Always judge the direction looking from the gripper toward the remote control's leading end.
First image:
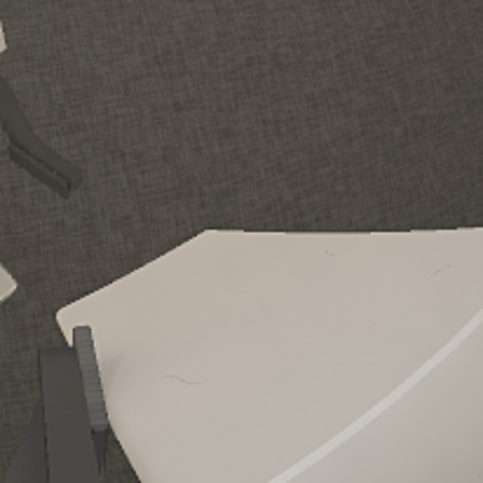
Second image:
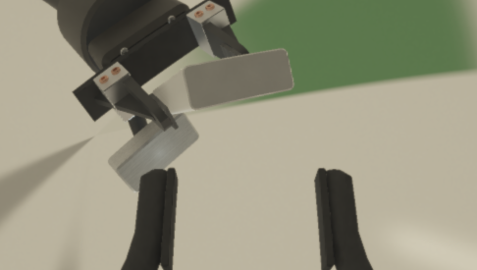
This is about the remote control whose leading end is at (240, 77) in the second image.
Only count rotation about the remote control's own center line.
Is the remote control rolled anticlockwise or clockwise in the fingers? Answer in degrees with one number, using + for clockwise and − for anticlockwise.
-23
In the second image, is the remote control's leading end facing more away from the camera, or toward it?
toward
